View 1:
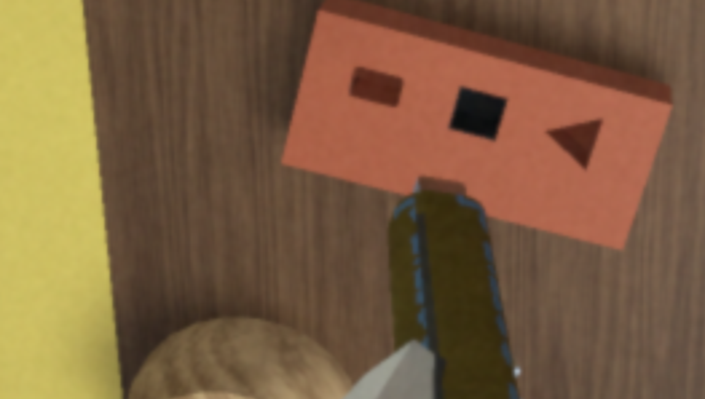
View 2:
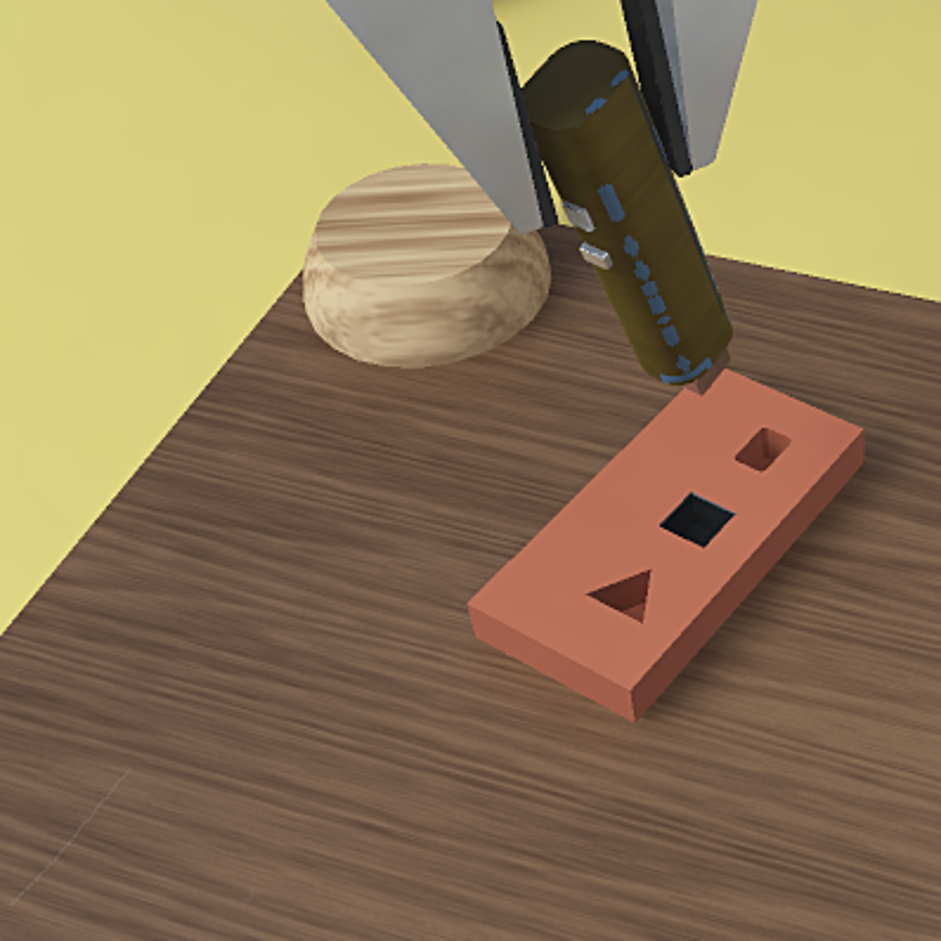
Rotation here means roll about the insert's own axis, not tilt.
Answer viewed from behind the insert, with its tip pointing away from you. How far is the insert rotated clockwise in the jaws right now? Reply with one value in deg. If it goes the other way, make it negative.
-27
